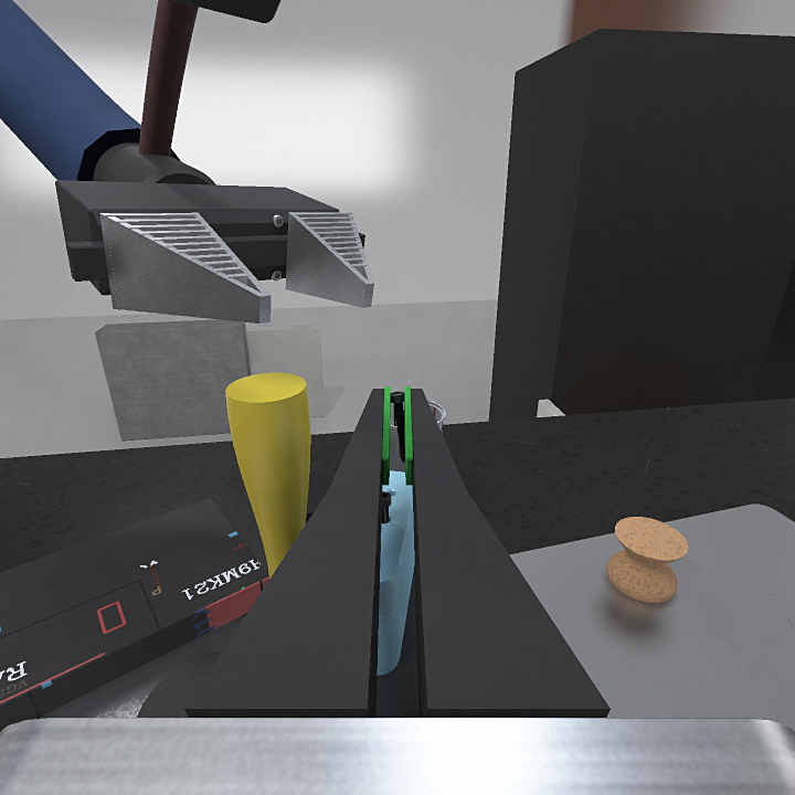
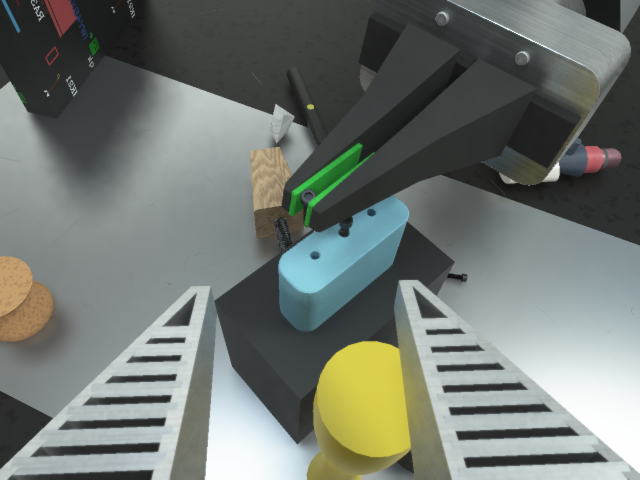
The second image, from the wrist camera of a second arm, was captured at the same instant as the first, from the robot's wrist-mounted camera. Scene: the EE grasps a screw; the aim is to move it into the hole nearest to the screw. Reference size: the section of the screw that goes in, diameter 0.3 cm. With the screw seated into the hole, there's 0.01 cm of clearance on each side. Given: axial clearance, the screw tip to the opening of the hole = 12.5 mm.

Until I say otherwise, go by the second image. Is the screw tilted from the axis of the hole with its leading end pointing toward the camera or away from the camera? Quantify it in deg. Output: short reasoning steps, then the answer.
If it were straight, the screw would be seen about 35° from end-on
It's seen about 21° from end-on
Its back end leans 35 - 21 = 14° toward the camera, so its leading end points away from the camera
=> 14° away
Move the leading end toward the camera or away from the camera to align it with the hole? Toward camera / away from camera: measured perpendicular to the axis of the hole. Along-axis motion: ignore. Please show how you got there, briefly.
The second image: leading end at [308, 223], hole at [314, 254]
The first image: leading end at [405, 460], hole at [391, 492]
Let g be the gap along the axis, d the offset away from the second image's camera, and s the offset to the right in the second image
s ≈ -2.9 mm
In the second image it looks 9.7 mm out along the axis: 0.52 g + 0.86 d + 0.01 s = 9.7
In the first image it looks 9.5 mm out along the axis: 0.83 g - 0.46 d - 0.33 s = 9.5
Solving: g = 12.4 mm, d = 3.8 mm
=> toward
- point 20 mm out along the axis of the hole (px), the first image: [390, 436]
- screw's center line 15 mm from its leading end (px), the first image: [399, 413]
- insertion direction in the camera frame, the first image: [0.00, 0.92, 0.40]
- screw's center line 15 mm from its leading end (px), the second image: [308, 204]
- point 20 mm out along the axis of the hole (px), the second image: [317, 220]
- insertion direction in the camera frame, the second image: [-0.05, 0.54, 0.84]
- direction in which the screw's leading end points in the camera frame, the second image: [-0.02, 0.33, 0.94]
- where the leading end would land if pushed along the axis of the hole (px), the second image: [307, 244]
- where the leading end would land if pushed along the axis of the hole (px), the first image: [405, 495]
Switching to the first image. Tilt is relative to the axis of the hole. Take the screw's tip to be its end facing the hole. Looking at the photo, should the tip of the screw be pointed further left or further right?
It should be pointed further left.
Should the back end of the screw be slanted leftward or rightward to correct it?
It should be slanted rightward.
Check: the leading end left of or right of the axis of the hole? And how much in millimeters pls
4.7 mm right
